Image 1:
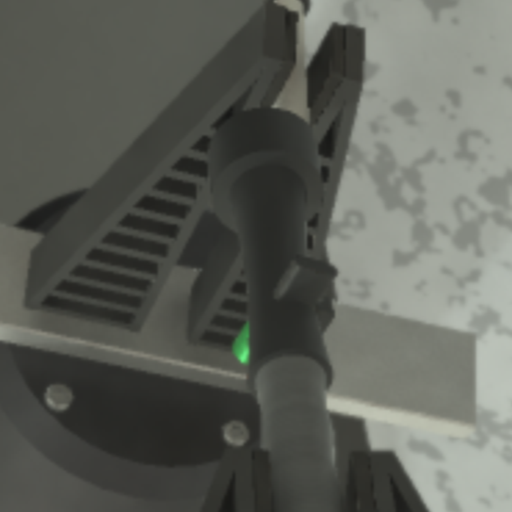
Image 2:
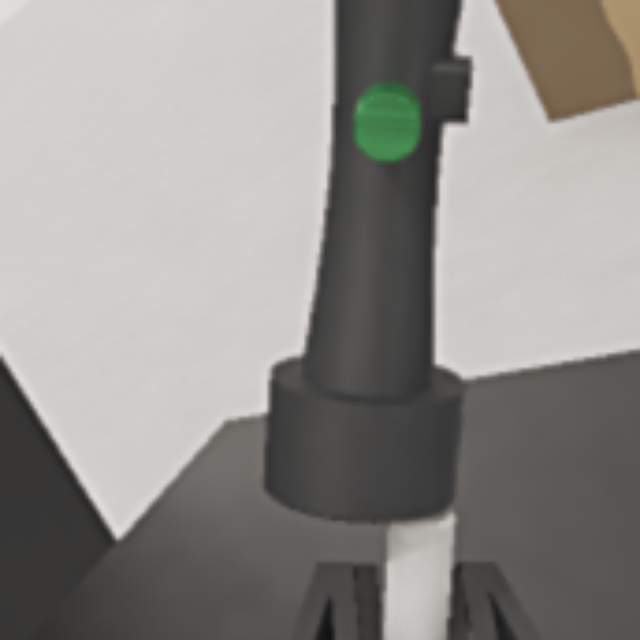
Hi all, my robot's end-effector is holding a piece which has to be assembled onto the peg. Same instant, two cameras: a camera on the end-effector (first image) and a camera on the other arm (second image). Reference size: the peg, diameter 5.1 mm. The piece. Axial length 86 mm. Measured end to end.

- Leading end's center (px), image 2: [358, 492]
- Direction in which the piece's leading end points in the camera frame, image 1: [-0.05, -0.79, 0.61]

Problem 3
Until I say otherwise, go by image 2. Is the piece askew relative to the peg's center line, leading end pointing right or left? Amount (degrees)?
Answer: Left, 1 degree
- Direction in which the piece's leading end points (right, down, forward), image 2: [-0.05, 0.92, 0.39]
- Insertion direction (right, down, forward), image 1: [0.01, -0.84, 0.54]
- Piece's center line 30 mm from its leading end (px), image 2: [389, 102]
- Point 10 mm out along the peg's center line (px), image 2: [431, 392]
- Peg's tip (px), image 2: [423, 511]

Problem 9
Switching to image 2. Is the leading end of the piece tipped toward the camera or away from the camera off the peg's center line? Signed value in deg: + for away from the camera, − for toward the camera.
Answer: -6

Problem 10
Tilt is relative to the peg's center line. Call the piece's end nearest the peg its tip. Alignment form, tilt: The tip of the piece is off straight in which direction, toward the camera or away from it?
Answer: The tip is off straight by 6° toward the camera.
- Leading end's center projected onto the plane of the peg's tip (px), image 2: [358, 502]
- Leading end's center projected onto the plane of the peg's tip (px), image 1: [262, 146]
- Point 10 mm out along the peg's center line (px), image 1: [294, 214]
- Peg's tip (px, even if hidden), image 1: [292, 162]
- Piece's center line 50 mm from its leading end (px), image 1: [295, 422]
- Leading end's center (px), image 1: [262, 150]

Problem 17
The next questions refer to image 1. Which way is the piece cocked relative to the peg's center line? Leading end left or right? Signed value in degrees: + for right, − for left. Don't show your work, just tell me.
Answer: -4

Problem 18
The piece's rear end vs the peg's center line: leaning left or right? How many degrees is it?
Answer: Right, 4 degrees

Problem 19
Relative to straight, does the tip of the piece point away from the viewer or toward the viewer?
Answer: away

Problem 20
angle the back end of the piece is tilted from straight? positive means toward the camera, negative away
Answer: +4°
